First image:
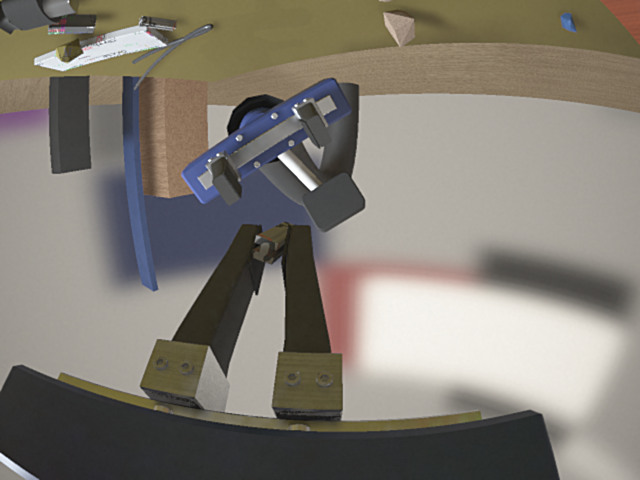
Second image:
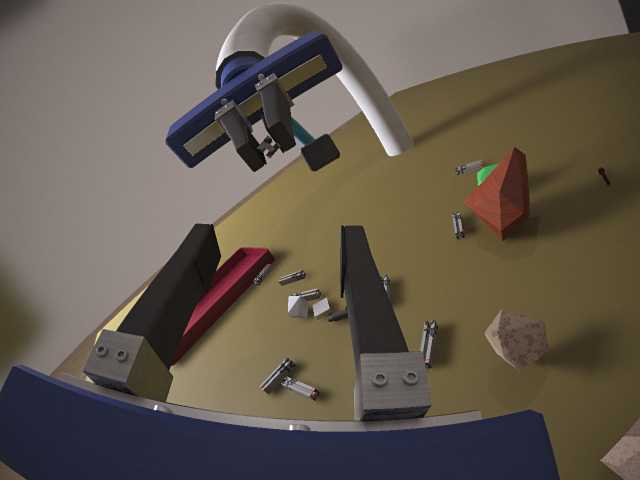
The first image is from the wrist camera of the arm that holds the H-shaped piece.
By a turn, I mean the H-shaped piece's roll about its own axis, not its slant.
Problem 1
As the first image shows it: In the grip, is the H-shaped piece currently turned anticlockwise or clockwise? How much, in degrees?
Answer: 18 deg clockwise
